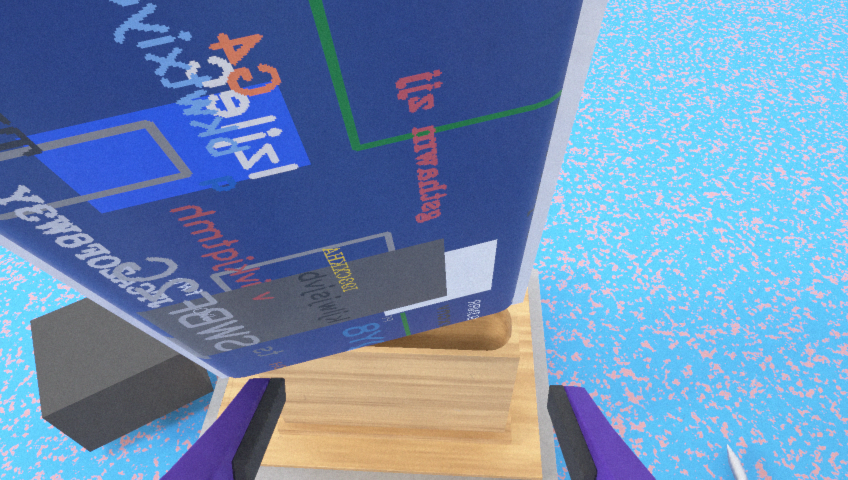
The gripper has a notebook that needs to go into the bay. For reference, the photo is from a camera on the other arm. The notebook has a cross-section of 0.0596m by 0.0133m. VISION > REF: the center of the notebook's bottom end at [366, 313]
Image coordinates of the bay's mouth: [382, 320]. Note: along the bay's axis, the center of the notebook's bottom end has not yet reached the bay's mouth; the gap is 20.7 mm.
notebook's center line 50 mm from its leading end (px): [300, 165]
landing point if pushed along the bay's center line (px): [377, 363]
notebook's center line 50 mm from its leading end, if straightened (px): [322, 96]

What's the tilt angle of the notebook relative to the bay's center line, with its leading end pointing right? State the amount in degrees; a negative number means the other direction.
4

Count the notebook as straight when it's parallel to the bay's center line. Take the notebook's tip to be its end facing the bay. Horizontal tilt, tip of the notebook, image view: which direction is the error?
Right

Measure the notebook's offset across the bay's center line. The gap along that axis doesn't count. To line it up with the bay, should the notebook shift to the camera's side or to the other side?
the other side

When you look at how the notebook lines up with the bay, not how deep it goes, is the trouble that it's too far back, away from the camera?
No

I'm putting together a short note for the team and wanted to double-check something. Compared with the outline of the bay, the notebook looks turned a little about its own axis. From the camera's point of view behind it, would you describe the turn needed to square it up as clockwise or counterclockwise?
Clockwise

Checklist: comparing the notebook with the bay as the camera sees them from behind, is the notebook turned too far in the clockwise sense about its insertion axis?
No

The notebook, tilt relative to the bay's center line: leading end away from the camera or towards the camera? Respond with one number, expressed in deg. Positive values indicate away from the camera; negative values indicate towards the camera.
12

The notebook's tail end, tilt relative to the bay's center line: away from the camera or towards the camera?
towards
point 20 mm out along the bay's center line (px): [374, 269]
